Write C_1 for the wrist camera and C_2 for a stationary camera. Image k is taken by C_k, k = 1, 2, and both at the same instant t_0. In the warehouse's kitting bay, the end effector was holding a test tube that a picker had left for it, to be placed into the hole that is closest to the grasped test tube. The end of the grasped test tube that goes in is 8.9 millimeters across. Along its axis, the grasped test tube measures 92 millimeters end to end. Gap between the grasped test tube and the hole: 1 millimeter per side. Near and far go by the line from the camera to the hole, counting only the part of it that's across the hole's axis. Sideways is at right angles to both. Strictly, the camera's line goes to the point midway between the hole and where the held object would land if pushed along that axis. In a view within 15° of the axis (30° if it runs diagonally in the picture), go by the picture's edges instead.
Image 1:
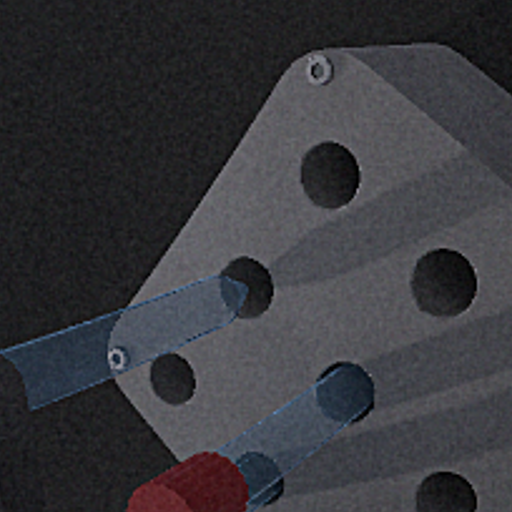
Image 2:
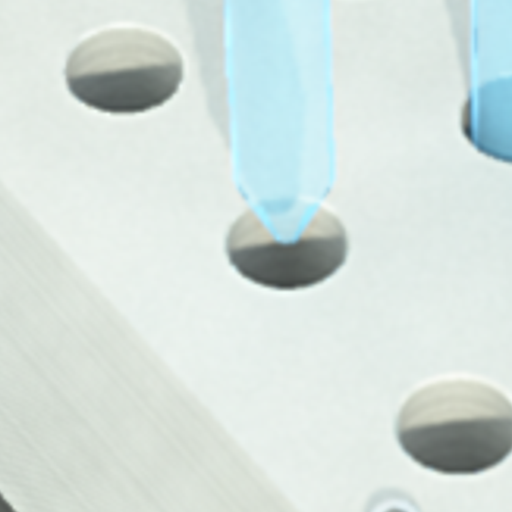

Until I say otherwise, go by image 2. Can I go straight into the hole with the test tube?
Yes. It's lined up and straight, so guide it straight in.
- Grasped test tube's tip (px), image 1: (242, 289)
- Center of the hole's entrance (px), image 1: (245, 288)
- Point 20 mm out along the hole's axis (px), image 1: (180, 316)
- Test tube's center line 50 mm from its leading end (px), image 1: (42, 371)
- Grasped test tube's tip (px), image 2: (286, 234)
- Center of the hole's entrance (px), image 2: (287, 241)
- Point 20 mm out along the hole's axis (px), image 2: (280, 90)
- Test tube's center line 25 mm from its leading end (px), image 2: (278, 42)
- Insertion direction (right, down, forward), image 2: [-0.06, 0.58, 0.81]
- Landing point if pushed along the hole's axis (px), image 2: (287, 241)
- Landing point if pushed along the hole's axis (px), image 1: (245, 288)
